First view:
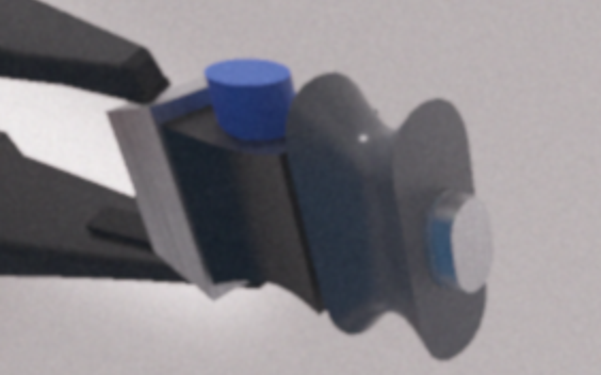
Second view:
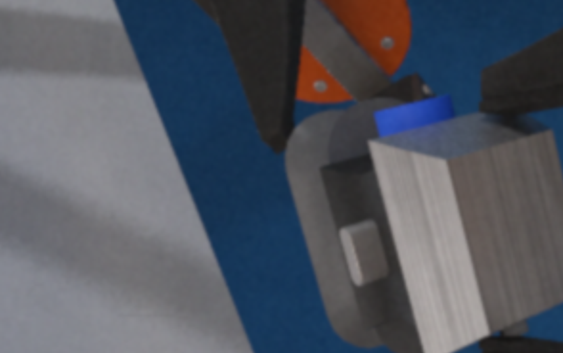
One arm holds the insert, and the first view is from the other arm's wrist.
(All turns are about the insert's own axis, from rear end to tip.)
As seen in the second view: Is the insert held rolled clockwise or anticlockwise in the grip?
anticlockwise
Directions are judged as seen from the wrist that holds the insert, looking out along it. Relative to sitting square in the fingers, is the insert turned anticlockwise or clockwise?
anticlockwise
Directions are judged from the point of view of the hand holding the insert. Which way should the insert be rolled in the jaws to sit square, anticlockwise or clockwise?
clockwise
